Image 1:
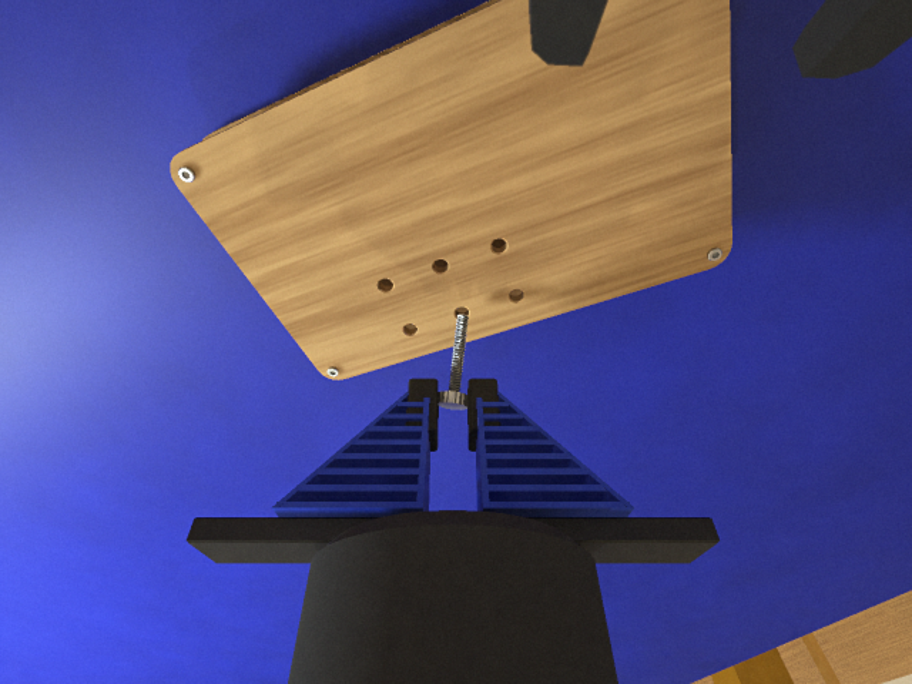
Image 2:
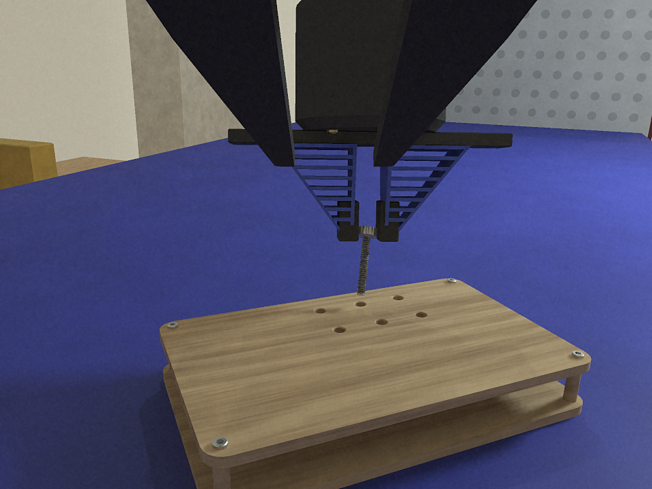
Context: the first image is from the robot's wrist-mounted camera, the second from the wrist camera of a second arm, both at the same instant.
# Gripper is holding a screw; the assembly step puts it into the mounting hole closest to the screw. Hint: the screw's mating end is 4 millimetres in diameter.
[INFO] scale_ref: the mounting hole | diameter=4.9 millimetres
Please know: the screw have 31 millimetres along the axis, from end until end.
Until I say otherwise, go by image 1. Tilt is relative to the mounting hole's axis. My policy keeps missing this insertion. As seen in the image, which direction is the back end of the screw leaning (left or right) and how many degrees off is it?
Left, 8 degrees
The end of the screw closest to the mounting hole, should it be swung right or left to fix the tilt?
It should be swung left.
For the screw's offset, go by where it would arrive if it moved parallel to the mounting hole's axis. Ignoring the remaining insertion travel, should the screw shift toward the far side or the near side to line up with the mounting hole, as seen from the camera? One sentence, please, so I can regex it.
It should shift toward the far side.
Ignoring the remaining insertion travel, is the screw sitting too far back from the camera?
No.
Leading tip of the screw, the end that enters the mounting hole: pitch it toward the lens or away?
Away
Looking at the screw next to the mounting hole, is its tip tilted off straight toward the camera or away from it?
Its tip is tilted off toward the camera.
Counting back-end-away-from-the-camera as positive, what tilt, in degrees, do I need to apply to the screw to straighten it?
-31 degrees
